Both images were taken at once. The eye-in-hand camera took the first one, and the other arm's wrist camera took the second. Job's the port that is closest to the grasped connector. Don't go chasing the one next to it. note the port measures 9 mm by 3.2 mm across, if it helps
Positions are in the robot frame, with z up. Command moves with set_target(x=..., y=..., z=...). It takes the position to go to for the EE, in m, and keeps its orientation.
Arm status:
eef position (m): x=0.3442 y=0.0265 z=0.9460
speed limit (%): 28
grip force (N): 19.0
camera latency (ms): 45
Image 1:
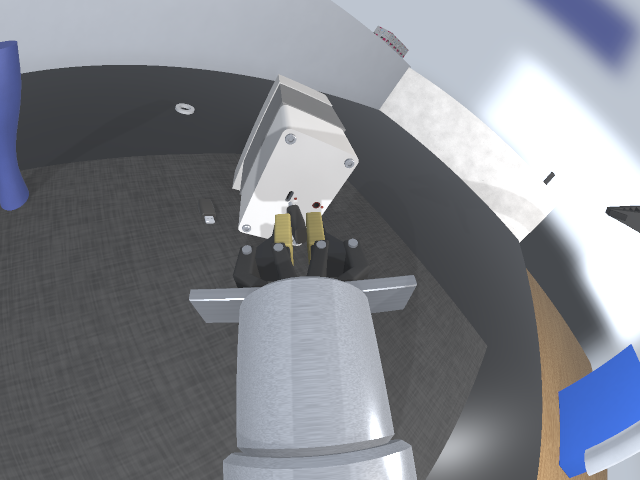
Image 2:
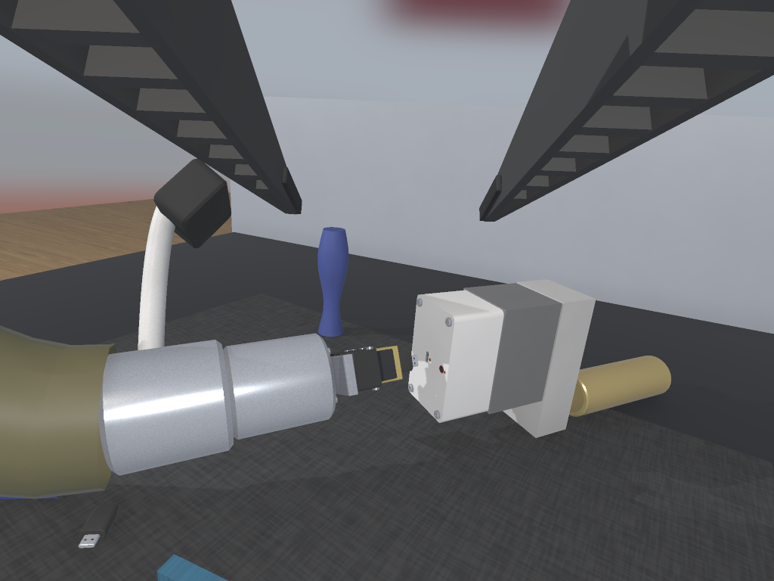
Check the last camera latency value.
45 ms
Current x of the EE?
0.3442
